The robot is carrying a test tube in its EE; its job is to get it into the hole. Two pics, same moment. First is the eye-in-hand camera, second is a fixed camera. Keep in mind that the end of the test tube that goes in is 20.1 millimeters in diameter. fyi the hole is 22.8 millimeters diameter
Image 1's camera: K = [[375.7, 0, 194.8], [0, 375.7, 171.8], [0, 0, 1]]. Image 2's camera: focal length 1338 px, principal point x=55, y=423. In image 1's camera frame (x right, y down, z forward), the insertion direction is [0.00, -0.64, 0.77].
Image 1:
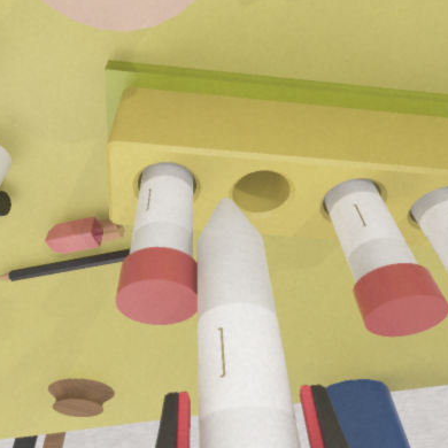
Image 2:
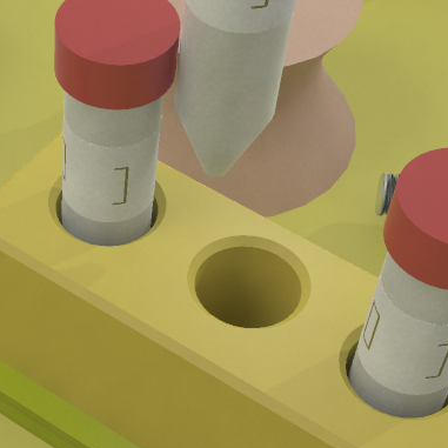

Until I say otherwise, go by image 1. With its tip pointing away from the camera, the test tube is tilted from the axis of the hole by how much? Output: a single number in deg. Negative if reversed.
0

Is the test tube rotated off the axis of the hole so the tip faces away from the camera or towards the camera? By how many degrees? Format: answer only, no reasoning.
0°
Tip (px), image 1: x=225, y=203
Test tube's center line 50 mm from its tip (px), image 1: x=240, y=351
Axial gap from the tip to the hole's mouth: 15.4 mm
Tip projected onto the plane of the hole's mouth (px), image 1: x=223, y=174
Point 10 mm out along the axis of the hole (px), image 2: x=255, y=249

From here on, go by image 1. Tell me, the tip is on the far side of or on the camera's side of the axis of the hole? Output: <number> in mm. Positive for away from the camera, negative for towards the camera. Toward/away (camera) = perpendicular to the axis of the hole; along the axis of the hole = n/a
-13.9

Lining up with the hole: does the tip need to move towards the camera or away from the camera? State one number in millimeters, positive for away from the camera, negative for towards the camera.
13.9
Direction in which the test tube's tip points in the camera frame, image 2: [-0.01, 0.57, 0.82]
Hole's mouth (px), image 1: x=261, y=195
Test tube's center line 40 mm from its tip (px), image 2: x=238, y=12
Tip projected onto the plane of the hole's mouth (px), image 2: x=207, y=219
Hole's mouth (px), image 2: x=248, y=281
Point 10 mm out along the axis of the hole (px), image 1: x=265, y=214
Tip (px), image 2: x=215, y=168
